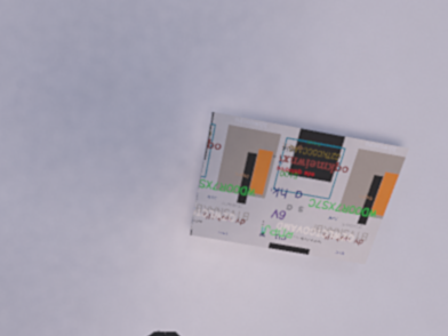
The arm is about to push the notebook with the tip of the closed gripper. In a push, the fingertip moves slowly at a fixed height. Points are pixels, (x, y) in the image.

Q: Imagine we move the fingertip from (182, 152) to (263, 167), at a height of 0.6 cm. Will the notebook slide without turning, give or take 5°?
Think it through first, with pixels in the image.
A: In the image, it goes mostly right.
The center of mass is at (292, 192).
The push's line passes above the center of mass.
Pushing right, above the center of mass, turns it clockwise.
Answer: No
